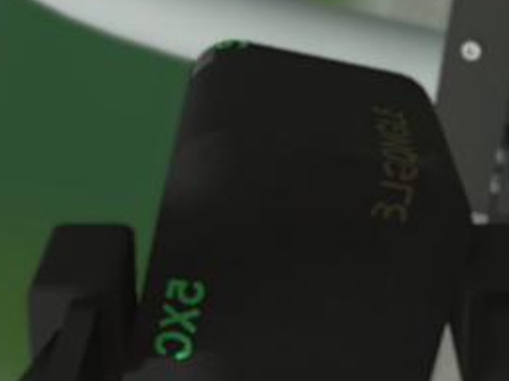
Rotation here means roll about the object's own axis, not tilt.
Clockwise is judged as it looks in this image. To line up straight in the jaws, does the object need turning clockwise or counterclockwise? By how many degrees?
Counterclockwise, 12.6 deg
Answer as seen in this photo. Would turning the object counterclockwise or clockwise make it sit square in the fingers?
Counterclockwise
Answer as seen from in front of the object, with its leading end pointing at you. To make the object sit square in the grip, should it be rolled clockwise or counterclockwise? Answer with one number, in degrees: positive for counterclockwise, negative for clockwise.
-12.6
